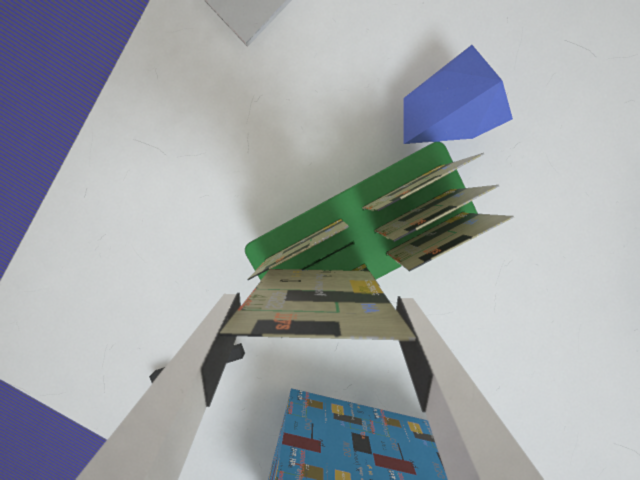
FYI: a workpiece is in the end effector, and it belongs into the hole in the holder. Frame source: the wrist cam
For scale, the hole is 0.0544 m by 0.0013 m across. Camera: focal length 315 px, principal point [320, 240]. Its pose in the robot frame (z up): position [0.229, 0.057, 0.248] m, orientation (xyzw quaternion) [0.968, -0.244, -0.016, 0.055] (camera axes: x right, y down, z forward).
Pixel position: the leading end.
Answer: [319, 270]
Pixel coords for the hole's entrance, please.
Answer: [315, 262]
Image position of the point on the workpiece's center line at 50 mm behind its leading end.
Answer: [318, 298]
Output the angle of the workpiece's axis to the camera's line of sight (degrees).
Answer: 12°
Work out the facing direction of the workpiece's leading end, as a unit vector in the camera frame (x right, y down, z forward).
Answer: [0.00, -0.11, 0.99]
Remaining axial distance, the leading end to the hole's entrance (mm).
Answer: Hard to tell when looking along the axis: about 12 to 33 mm. A side view would help.
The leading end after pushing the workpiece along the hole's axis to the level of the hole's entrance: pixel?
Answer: [319, 261]
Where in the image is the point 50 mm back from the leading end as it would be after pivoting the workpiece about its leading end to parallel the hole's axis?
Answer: [318, 298]
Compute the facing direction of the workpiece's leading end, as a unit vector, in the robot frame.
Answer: [0.00, 0.00, -1.00]
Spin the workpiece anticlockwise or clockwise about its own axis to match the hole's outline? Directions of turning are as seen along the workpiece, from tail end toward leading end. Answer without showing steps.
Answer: Anticlockwise
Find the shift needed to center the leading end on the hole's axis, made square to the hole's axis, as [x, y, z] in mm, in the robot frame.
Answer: [-2.6, 0.3, 0.0]
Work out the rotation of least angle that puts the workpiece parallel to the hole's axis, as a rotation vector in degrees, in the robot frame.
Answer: [0, 0, 0]
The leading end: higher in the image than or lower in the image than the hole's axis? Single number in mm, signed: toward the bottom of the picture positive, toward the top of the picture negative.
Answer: -0.9
